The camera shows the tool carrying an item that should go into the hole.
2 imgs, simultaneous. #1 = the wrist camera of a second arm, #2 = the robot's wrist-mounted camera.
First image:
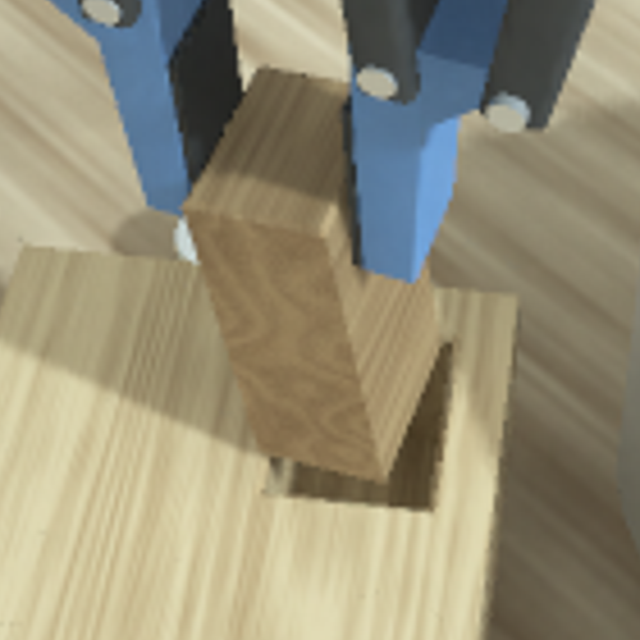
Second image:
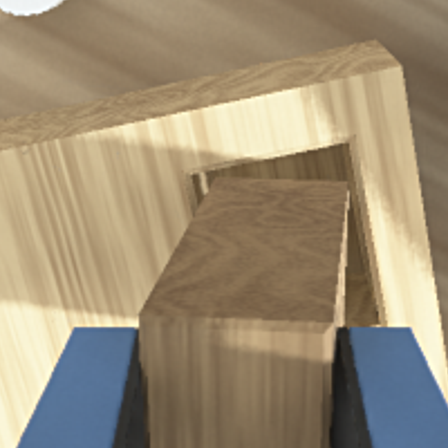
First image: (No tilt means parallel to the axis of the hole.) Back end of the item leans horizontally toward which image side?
Left

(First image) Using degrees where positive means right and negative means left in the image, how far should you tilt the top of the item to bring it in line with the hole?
6°

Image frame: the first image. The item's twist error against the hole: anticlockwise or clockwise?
The twist error is clockwise.

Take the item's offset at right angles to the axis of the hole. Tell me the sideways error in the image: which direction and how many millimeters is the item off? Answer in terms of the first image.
Left, 1 mm
